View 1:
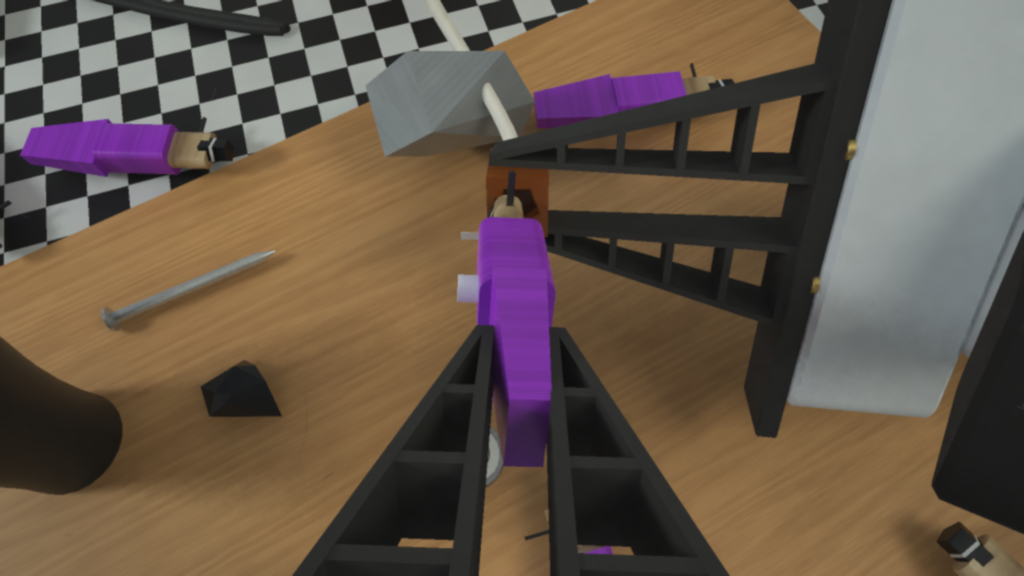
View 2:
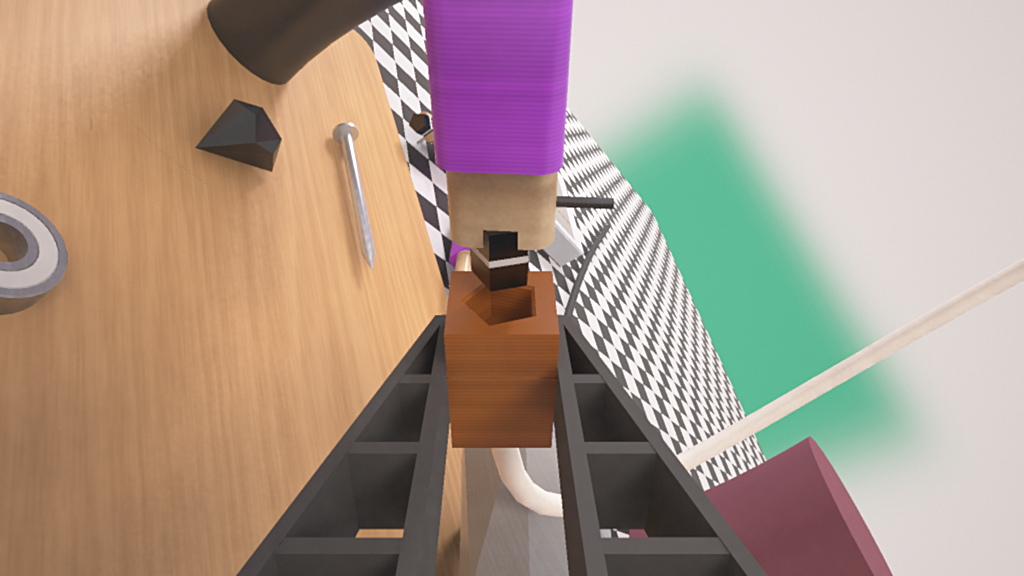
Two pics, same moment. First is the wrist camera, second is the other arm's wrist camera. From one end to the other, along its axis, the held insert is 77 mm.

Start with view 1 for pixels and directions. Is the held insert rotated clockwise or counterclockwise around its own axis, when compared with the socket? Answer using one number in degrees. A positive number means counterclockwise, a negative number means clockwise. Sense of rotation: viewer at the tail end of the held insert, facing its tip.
-5
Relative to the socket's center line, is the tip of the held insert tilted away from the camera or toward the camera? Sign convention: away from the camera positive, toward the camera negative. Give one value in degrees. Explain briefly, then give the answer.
Tip at (505, 212)
50 mm back along its center line: (516, 327)
If it were straight, that would be at (495, 325)
The difference has a component of 0.4 px away from the camera
At about 4.77 px/mm, that's 0.4 / 4.77 = 0.1 mm
Its tail end leans asin(0.1 / 50) = 0° that way
Answer: 0
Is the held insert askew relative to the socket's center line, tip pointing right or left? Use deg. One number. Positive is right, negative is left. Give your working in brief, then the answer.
Tip at (505, 212)
50 mm back along its center line: (516, 327)
If it were straight, that would be at (495, 325)
The difference has a component of 20.8 px right
At about 5.71 px/mm, that's 20.8 / 5.71 = 3.6 mm
Its tail end leans asin(3.6 / 50) = 4° that way, so its tip points left
Answer: -4
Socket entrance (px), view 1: (517, 207)
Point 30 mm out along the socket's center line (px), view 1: (514, 265)
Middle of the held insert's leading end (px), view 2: (502, 273)
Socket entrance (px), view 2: (501, 300)
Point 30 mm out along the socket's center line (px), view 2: (501, 100)
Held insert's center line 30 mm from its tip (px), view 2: (501, 74)
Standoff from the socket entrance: 2.9 mm
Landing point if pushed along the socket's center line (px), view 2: (502, 288)
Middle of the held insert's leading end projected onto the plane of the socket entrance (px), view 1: (505, 207)
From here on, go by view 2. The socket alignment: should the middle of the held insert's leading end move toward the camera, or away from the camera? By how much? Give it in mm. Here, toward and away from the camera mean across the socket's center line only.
Toward, 2.9 mm
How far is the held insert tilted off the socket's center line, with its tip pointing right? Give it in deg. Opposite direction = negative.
0
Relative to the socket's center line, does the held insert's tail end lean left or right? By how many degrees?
0°
